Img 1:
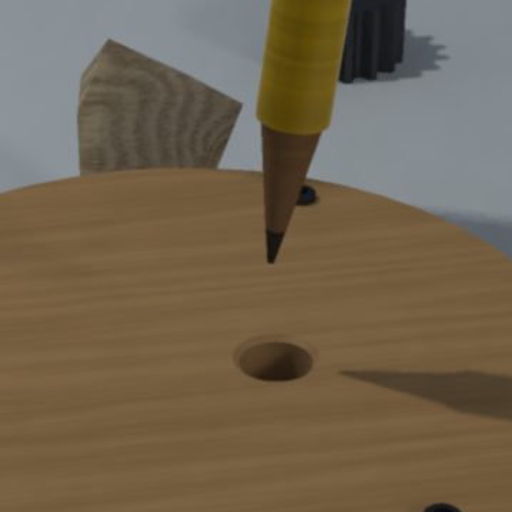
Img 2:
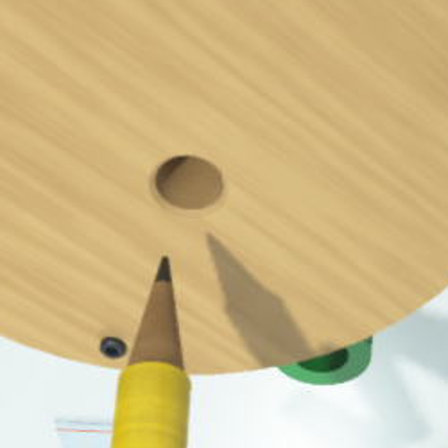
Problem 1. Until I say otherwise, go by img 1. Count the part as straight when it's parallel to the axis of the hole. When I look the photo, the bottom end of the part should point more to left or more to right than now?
right

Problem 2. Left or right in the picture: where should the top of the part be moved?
Left

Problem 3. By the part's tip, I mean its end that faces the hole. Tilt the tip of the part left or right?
Right

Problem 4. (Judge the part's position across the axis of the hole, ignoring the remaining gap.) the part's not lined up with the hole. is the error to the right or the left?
to the left

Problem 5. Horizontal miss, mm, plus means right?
-1.0 mm

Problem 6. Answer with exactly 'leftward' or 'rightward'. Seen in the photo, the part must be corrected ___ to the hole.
rightward
